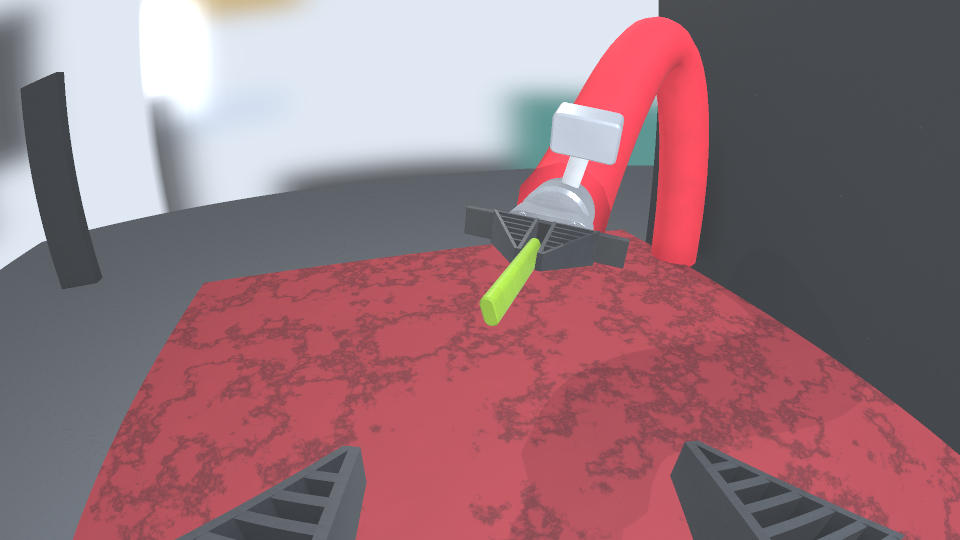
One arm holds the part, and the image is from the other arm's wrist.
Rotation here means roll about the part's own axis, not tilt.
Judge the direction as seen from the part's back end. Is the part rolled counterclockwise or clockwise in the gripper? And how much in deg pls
22.2° clockwise
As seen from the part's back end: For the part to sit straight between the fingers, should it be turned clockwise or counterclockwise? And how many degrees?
22.2° counterclockwise
